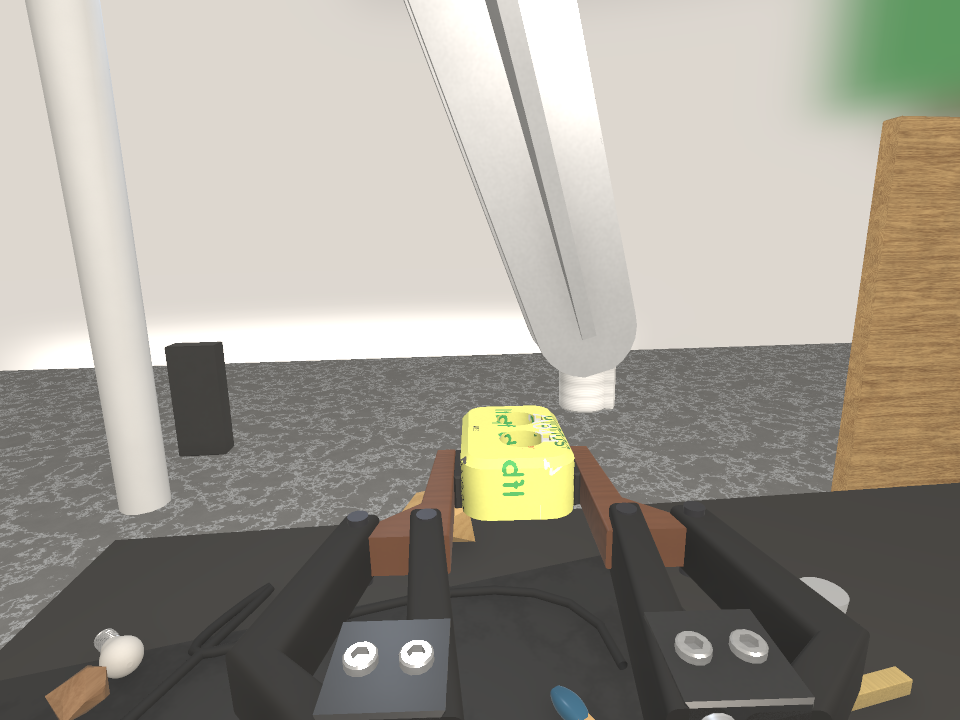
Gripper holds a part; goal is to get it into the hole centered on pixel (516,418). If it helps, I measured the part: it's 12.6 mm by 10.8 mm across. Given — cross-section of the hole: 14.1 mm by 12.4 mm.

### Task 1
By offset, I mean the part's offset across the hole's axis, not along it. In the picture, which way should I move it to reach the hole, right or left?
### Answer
left
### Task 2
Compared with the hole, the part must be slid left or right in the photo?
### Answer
Left
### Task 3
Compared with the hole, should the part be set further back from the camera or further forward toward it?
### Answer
Further back
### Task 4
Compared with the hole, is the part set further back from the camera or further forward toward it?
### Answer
Further forward
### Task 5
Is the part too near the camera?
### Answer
Yes
